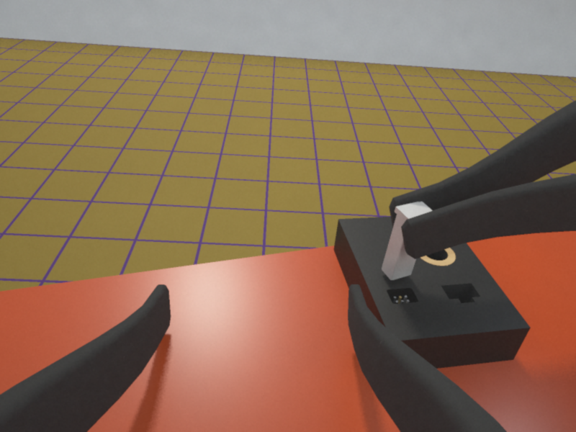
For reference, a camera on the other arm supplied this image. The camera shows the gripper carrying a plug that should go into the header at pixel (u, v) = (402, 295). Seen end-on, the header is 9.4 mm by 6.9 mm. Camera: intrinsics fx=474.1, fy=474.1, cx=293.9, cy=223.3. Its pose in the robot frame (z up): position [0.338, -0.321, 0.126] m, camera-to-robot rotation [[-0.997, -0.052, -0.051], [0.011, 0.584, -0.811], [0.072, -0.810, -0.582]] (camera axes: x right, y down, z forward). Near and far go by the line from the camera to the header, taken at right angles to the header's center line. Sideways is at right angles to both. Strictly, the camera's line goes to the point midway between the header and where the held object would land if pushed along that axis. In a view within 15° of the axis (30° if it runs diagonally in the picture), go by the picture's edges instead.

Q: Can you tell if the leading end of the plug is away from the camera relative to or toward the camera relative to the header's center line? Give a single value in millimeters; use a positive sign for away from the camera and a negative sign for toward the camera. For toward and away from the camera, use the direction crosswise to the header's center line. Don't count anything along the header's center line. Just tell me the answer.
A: +10
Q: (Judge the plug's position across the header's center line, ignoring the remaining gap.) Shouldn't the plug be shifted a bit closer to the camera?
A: Yes
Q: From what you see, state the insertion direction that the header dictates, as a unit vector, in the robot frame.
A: [0.00, 0.00, -1.00]
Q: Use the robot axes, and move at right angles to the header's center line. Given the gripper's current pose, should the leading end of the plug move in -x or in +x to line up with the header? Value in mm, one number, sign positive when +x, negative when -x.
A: 0
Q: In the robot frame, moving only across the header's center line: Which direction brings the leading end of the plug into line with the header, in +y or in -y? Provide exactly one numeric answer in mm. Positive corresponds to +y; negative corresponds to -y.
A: +11
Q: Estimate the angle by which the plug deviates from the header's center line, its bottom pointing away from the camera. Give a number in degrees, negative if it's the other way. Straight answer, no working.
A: +0.9
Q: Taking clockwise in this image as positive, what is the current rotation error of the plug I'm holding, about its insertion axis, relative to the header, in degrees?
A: -15.5°
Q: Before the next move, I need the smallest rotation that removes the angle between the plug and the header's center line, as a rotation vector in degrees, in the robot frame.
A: [2, 1, 0]
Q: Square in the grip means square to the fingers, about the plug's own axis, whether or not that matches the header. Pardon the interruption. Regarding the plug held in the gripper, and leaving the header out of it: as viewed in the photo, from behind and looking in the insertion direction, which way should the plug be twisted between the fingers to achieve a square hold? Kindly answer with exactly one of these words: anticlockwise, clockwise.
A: clockwise
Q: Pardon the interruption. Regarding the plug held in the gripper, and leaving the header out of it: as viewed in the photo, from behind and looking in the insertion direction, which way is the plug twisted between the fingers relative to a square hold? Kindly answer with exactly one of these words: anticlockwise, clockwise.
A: anticlockwise
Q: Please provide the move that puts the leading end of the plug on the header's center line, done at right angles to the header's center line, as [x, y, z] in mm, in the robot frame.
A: [-0.5, 10.5, 0.0]
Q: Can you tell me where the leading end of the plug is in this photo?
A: (396, 272)
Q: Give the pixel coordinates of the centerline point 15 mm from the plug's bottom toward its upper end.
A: (406, 239)
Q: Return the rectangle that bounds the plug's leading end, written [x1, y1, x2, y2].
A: [380, 263, 411, 281]
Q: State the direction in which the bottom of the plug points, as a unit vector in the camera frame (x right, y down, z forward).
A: [-0.10, 0.79, 0.60]
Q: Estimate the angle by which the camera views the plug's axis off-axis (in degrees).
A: 49.9
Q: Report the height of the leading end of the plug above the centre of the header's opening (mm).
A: 1
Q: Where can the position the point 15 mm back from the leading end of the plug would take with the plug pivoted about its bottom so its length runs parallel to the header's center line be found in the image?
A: (404, 238)
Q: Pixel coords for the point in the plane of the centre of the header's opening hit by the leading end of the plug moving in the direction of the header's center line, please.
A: (395, 275)
